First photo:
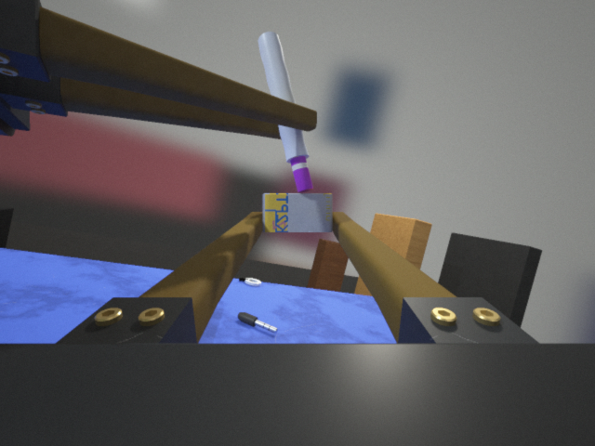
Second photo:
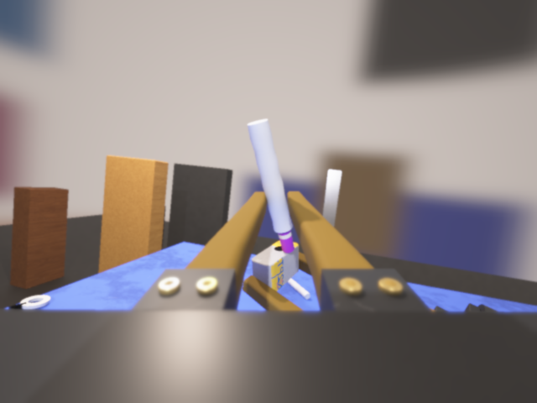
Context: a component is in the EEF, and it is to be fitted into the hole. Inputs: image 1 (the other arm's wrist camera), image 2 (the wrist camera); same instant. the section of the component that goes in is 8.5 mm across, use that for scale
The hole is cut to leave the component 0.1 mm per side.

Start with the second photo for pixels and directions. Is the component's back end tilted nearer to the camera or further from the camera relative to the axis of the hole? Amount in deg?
Nearer, 10°
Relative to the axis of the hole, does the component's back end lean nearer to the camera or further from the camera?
Nearer
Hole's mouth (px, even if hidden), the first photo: [306, 194]
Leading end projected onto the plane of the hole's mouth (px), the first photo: [305, 193]
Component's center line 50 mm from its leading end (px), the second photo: [272, 181]
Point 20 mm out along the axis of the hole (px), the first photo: [306, 158]
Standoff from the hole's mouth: 1.3 mm
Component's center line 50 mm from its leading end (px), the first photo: [283, 101]
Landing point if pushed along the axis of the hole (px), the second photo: [288, 251]
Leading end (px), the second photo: [288, 249]
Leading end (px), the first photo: [305, 190]
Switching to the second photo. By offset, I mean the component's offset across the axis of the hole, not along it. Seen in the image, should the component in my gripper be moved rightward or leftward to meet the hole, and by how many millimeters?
Leftward, 5.7 mm
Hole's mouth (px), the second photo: [280, 248]
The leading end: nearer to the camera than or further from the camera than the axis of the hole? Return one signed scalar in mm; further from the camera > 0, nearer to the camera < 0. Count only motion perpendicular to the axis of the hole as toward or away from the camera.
-4.4
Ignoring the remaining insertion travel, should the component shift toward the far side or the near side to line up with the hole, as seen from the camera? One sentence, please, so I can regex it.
It should shift toward the far side.
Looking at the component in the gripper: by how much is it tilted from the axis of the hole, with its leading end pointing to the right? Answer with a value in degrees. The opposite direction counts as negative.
10
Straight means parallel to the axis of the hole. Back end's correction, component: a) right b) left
a
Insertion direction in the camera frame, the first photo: [0.00, 1.00, 0.01]
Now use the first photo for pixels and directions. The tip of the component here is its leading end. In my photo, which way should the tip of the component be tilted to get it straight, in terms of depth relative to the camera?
Away from the camera
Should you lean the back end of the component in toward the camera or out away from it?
toward
